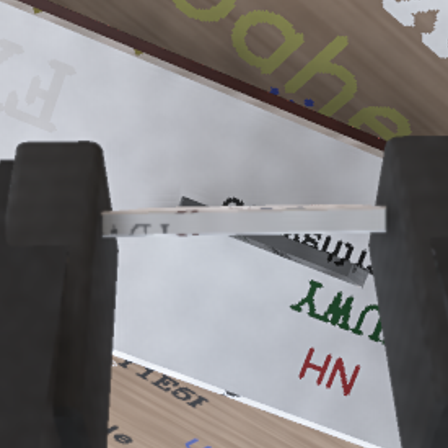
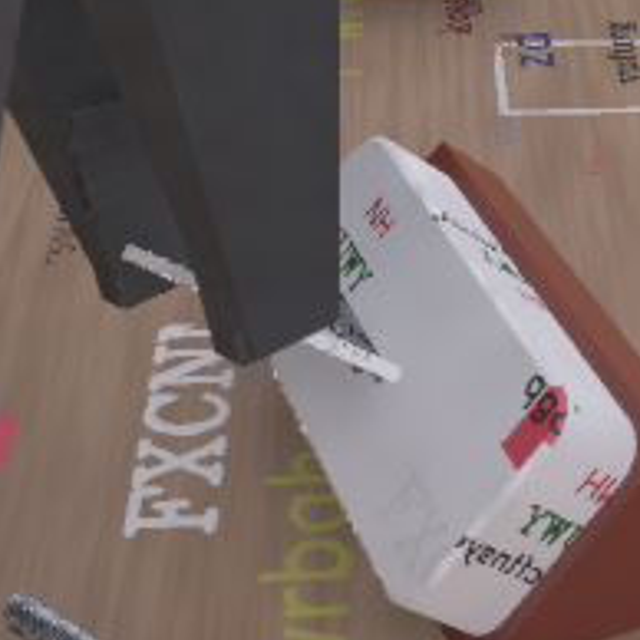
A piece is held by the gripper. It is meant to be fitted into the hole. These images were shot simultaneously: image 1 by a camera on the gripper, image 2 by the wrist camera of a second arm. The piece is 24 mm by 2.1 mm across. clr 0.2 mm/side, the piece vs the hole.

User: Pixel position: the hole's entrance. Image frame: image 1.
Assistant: (273, 242)
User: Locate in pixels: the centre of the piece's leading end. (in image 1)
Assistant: (252, 214)
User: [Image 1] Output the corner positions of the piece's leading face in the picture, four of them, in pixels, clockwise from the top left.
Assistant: (151, 207), (353, 203), (353, 221), (152, 225)
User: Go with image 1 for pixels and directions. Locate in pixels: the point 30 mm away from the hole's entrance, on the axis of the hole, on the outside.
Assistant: (295, 267)
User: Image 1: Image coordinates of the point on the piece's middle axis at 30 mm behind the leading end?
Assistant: (244, 221)
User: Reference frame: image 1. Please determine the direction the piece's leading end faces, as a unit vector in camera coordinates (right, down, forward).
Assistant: [0.00, -0.16, 0.99]
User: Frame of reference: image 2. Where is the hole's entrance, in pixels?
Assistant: (354, 329)
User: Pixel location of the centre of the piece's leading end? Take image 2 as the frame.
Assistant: (347, 353)
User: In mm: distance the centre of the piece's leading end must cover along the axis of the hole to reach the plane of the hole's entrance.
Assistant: 1 mm
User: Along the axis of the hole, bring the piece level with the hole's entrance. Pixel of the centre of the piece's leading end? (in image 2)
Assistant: (352, 355)
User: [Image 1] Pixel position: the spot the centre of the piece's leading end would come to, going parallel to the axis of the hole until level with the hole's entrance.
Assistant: (252, 214)
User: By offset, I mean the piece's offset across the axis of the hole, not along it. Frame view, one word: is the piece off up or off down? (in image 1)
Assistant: up
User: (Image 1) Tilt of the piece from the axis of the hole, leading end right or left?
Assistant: right
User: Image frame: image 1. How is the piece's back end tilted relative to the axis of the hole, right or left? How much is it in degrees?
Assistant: left, 4°
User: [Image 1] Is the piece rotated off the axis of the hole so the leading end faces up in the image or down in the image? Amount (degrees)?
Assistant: down, 1°
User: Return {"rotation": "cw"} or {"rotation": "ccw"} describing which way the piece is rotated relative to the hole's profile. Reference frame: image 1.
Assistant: {"rotation": "ccw"}
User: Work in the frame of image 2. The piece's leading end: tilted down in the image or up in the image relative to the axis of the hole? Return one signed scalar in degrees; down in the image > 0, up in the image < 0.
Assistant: -1
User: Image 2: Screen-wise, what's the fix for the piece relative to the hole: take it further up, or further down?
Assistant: Take it further up on the screen.
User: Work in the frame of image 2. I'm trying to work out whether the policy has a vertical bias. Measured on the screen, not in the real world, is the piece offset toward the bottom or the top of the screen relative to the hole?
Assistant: Bottom
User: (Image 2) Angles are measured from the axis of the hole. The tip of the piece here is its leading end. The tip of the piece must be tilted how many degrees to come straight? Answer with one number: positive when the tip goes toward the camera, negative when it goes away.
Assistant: +4°
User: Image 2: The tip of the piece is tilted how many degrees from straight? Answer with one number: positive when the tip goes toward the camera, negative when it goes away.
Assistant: -4°
